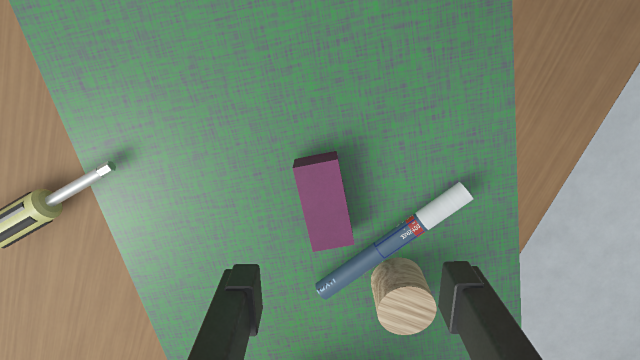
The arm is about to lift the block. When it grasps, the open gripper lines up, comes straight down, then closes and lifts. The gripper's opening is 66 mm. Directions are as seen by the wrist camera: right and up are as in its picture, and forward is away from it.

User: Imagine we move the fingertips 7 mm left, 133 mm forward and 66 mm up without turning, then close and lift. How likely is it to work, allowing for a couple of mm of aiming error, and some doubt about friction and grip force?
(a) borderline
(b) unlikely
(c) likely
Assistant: b

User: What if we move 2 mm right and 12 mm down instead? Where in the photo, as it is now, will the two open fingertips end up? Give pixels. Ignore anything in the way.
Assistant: (266, 319) and (445, 317)

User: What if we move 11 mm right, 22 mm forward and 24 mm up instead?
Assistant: (295, 217) and (450, 215)

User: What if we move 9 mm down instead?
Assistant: (261, 311) and (439, 309)

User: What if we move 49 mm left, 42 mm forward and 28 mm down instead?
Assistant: (172, 321) and (310, 319)

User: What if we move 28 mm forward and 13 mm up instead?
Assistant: (271, 240) and (420, 238)

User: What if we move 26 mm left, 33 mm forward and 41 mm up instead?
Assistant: (215, 177) and (360, 175)

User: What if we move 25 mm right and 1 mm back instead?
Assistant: (328, 288) and (509, 285)
